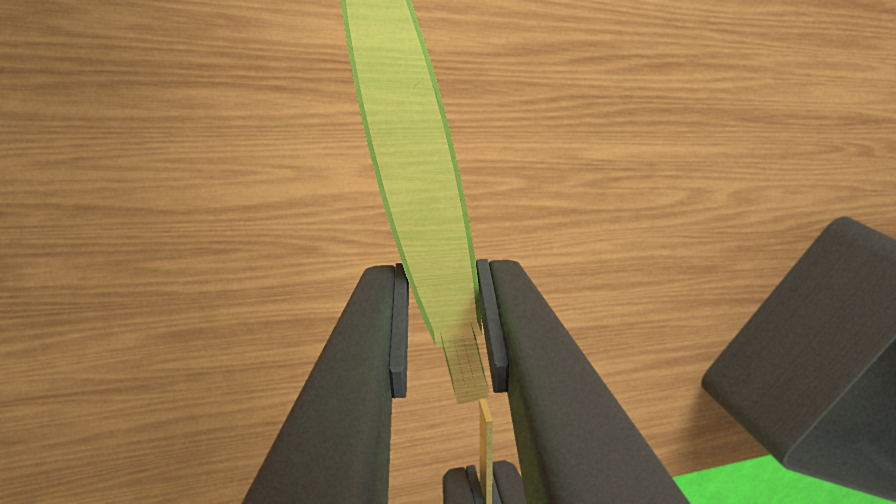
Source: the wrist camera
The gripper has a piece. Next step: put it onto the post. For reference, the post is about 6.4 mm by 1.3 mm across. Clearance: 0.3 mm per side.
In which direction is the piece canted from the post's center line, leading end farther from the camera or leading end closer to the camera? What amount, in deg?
16 deg closer

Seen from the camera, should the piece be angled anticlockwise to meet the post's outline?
Yes

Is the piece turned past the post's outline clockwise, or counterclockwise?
clockwise

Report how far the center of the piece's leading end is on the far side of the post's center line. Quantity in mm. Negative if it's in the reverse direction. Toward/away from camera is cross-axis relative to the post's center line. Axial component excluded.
-3.8

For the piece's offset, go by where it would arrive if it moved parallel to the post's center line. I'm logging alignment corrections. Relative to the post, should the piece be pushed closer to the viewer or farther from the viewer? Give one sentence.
It should be pushed farther from the viewer.

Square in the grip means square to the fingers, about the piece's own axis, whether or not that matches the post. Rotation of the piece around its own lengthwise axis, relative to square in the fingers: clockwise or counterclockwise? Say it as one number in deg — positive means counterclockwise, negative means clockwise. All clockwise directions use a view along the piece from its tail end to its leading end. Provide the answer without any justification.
2

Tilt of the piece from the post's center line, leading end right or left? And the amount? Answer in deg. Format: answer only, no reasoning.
12 deg right

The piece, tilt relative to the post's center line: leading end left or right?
right

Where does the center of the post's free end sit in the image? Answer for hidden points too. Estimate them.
(485, 409)

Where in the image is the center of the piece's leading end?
(470, 388)

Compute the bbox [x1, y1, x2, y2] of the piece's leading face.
[452, 372, 490, 405]

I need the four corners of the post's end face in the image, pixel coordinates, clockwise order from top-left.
(479, 399), (485, 398), (492, 420), (486, 421)

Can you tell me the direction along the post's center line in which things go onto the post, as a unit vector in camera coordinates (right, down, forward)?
[0.03, 0.88, 0.47]

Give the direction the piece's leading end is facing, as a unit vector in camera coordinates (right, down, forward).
[0.23, 0.95, 0.20]

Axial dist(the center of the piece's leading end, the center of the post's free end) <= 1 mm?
no

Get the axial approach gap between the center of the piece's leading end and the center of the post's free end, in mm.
8.9

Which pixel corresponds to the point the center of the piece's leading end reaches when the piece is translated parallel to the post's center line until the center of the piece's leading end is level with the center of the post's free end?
(471, 423)

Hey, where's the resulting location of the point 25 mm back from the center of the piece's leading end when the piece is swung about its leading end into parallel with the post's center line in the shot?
(469, 272)
